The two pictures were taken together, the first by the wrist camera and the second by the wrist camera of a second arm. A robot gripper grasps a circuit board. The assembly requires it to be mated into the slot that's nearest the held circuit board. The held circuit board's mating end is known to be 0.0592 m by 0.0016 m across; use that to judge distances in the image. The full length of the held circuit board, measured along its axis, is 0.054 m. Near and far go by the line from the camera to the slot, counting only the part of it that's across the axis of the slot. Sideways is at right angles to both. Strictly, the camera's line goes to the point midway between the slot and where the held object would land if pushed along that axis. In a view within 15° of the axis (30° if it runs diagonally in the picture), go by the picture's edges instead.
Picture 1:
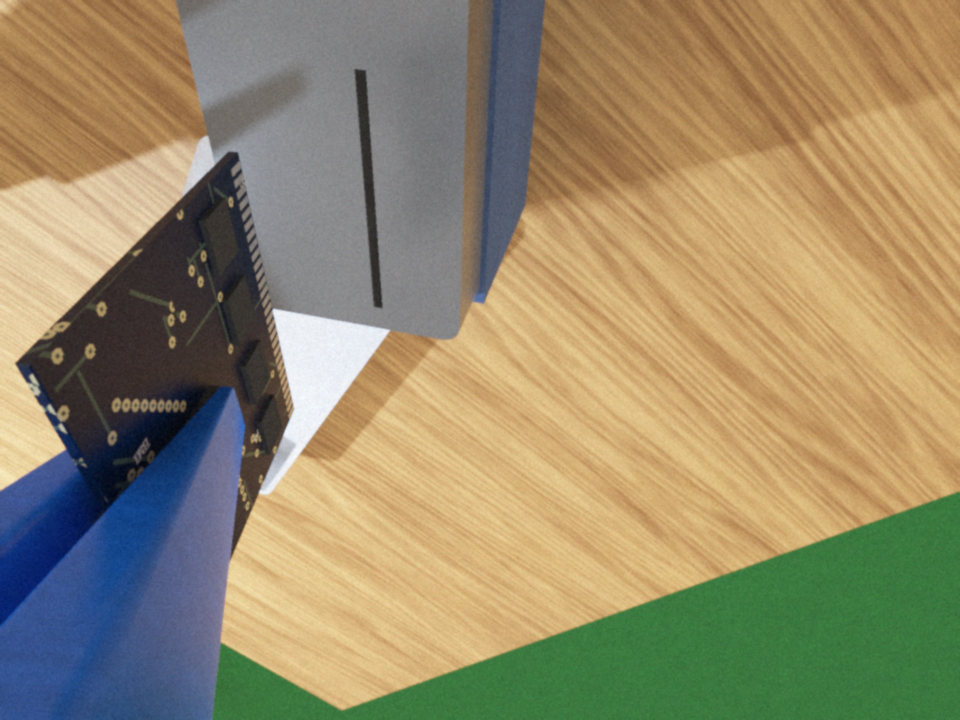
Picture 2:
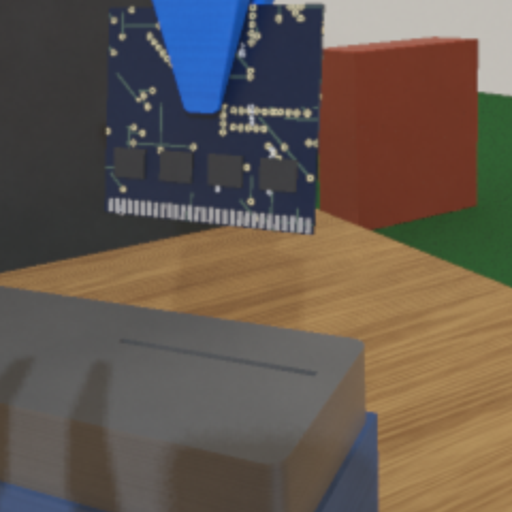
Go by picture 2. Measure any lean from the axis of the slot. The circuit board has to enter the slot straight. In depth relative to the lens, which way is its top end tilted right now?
Away from the lens
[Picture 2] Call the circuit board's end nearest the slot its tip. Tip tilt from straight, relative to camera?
8° toward the camera.
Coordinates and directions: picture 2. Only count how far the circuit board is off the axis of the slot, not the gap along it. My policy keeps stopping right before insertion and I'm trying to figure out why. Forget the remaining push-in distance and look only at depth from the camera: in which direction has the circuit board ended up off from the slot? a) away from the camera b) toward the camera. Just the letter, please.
b
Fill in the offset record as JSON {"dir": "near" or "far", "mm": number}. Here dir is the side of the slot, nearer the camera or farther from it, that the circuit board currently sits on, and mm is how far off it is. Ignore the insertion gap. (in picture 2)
{"dir": "near", "mm": 7}
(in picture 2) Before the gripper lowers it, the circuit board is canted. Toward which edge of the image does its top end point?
Right
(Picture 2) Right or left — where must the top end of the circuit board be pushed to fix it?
It must be pushed to the left.
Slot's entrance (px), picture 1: [370, 204]
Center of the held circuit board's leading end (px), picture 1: [267, 300]
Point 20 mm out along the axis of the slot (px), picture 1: [336, 242]
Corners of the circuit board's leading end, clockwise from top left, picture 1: [230, 156], [239, 157], [294, 405], [287, 404]
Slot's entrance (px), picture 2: [212, 356]
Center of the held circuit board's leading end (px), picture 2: [203, 222]
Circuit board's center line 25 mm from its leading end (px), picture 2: [206, 123]
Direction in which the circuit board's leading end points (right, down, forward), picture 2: [-0.04, 1.00, 0.09]
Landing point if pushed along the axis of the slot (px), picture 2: [213, 367]
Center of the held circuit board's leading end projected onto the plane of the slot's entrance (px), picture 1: [348, 213]
